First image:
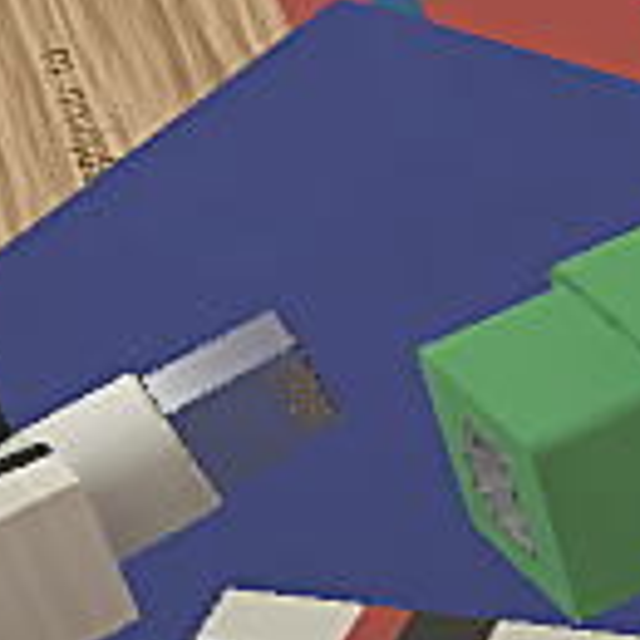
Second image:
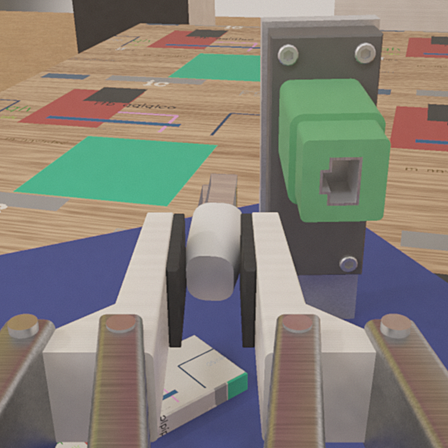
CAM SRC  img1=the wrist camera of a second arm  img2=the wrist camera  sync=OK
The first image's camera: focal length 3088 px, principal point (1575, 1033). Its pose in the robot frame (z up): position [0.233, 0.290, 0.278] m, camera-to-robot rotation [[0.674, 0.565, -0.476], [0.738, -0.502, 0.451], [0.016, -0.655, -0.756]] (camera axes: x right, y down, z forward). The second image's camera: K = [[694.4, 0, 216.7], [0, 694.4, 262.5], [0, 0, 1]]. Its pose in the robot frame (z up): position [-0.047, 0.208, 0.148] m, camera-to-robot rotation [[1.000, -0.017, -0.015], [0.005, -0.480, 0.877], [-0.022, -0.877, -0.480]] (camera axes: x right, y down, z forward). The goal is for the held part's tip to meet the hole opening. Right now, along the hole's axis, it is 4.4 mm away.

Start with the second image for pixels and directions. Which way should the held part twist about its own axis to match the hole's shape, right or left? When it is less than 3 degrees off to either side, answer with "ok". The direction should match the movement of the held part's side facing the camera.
ok

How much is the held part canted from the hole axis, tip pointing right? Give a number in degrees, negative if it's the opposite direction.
+8

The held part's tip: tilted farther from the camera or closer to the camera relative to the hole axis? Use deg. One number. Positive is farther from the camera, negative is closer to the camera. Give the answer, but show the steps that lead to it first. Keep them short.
Tip at (224, 193)
30 mm back along its center line: (212, 266)
If it were straight, that would be at (224, 247)
The difference has a component of 17.7 px farther from the camera
At about 4.05 px/mm, that's 17.7 / 4.05 = 4.4 mm
Its rear end leans asin(4.4 / 30) = 8° that way, so its tip points closer to the camera
So: -8

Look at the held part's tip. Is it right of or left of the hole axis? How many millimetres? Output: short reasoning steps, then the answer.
Tip at (224, 193), hole at (344, 181)
Gap along the axis ≈ 4.4 mm
Pushed straight in, it lands at (224, 186)
Its miss has a component of 118.6 px left
Scale that way ≈ 3.88 px/mm
Offset = 118.6 / 3.88 = 30.6 mm
So: Left, 30.6 mm
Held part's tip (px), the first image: (310, 367)
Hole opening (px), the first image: (499, 488)
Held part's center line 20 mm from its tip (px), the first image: (133, 463)
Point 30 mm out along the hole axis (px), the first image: (216, 622)
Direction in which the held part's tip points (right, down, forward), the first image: [0.79, -0.55, 0.27]
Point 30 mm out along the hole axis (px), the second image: (365, 233)
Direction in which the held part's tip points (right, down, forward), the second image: [0.10, -0.62, 0.78]
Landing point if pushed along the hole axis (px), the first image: (349, 350)

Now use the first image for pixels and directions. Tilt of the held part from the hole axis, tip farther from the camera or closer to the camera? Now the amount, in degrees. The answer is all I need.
Closer, 10 degrees

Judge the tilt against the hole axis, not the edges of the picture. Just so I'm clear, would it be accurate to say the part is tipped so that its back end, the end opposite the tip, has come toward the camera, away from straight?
No
